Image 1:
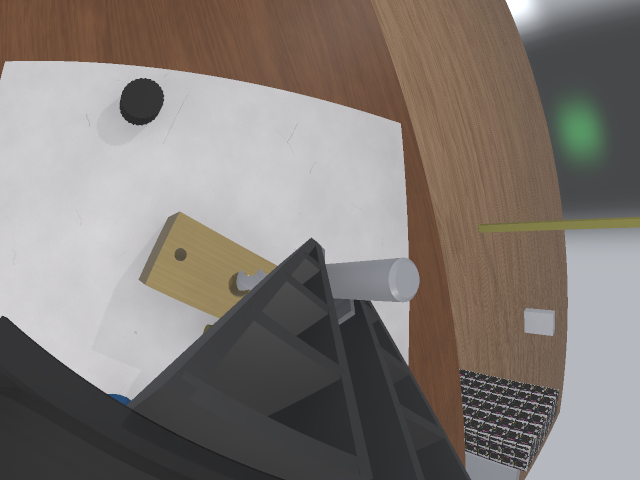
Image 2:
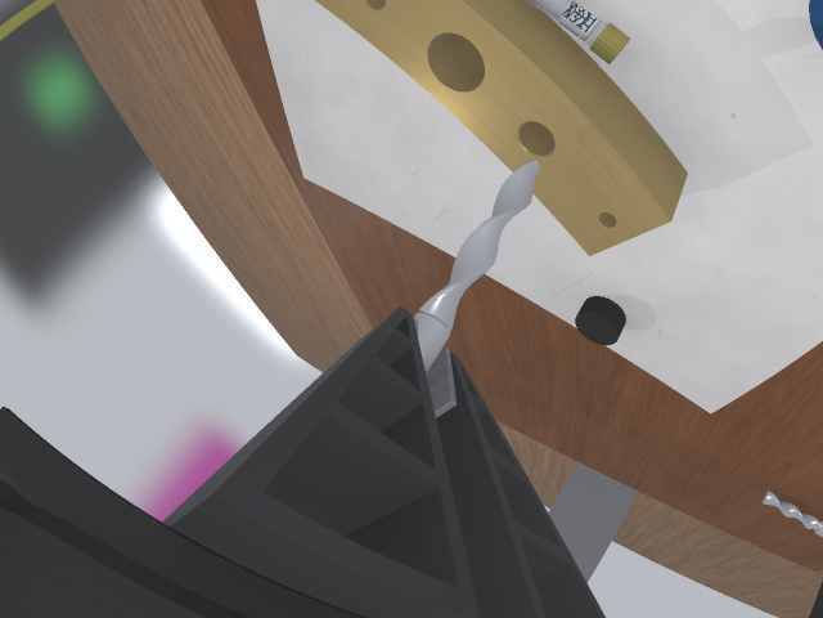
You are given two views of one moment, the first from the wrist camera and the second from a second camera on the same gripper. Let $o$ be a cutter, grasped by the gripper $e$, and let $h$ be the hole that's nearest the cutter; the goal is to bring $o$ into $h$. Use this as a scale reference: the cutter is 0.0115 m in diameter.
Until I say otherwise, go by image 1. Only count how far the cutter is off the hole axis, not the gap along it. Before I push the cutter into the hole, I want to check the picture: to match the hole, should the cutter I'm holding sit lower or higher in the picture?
lower
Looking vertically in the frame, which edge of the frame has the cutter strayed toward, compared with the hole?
The top edge
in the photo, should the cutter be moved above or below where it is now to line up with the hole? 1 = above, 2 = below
2
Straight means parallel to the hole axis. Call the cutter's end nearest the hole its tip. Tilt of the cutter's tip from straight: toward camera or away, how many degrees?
Away, 5°
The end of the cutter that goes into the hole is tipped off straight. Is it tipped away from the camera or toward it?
away
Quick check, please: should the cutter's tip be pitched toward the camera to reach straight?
Yes
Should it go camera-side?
No.
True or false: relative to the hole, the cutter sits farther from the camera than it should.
False
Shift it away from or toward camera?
Away
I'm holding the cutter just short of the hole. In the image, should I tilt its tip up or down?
Up
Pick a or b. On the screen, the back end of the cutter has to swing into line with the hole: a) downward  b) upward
a
